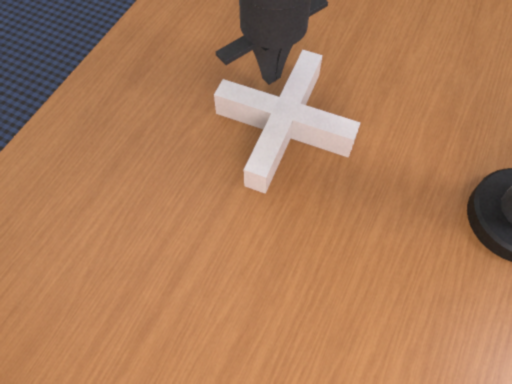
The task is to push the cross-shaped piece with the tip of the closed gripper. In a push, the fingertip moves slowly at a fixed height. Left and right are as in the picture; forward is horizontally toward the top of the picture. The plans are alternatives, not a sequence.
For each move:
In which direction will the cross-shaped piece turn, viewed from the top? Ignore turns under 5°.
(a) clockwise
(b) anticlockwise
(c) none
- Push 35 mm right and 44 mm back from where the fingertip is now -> a
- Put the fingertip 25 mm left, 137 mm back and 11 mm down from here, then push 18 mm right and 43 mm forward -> c
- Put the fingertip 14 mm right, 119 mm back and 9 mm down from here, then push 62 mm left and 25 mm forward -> a
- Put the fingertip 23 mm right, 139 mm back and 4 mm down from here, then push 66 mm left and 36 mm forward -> a
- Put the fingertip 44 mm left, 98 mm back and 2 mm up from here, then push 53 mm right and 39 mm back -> b
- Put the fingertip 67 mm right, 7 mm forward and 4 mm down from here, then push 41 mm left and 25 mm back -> b
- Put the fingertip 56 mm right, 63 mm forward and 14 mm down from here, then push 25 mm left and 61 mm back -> c
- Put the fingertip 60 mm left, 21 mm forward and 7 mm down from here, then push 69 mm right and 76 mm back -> b
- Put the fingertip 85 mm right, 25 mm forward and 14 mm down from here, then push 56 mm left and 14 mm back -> b
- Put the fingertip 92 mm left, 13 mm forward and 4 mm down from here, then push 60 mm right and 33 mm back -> c
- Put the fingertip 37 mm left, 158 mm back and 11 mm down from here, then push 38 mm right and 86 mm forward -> c
